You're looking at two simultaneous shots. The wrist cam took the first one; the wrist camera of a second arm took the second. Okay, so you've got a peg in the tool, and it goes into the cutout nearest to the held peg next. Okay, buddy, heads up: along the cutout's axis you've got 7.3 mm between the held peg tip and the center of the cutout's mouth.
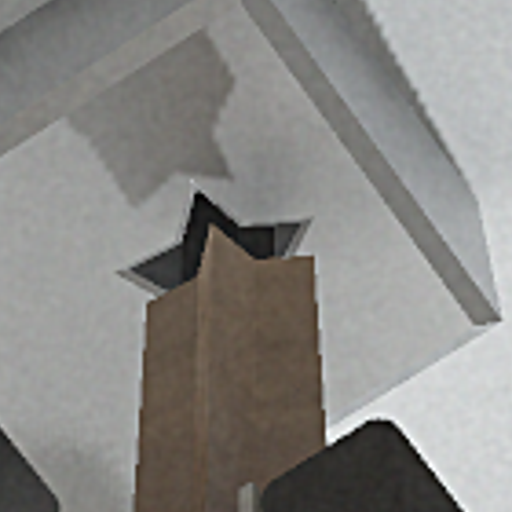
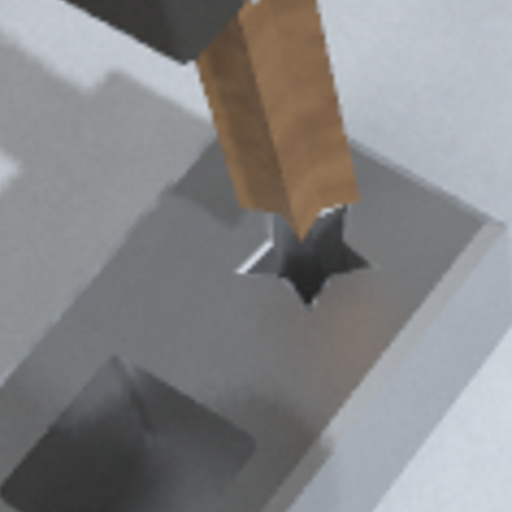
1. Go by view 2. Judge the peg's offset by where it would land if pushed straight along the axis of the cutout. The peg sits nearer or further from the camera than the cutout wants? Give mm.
Further, 1.7 mm.
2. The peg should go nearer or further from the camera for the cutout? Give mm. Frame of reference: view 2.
Nearer, 1.7 mm.
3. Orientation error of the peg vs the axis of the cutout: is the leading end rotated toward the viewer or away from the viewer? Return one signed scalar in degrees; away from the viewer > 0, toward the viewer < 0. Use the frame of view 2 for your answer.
0
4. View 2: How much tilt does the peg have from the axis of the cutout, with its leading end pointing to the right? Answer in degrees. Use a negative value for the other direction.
0
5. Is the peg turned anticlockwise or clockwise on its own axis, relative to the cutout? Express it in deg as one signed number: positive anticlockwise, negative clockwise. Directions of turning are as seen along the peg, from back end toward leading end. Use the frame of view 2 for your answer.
1
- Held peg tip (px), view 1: (238, 302)
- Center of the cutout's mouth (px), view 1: (223, 274)
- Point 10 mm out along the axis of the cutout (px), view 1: (222, 348)
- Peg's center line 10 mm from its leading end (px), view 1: (239, 380)
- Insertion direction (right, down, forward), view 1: [-0.05, -0.31, 0.95]
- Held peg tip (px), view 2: (300, 189)
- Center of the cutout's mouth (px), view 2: (307, 248)
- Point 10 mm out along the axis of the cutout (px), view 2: (292, 191)
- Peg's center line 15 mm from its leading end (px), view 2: (276, 94)
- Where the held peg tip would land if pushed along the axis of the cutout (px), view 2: (311, 230)
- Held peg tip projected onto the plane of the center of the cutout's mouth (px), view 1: (238, 250)
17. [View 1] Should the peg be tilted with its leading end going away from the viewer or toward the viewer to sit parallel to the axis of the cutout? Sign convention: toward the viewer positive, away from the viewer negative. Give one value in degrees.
0
